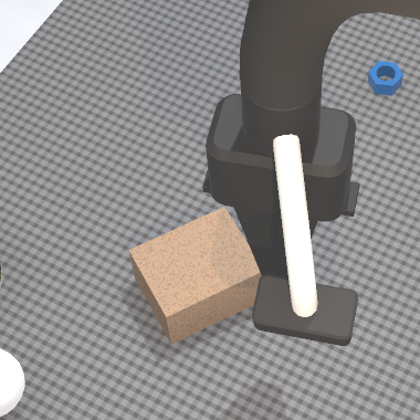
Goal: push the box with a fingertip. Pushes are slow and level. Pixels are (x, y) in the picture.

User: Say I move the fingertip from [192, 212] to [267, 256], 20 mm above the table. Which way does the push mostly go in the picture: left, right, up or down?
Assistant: right

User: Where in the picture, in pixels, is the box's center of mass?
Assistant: [198, 275]

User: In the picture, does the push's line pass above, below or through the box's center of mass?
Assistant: Above it

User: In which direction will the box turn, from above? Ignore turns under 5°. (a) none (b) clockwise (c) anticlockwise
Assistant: b
